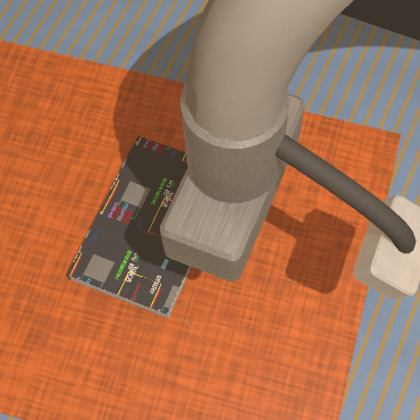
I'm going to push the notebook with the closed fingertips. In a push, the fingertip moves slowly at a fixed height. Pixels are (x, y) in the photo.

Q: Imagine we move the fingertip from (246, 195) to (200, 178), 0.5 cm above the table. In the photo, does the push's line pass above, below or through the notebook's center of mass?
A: Above it

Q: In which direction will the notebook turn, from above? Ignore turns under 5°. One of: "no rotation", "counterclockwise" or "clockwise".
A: counterclockwise
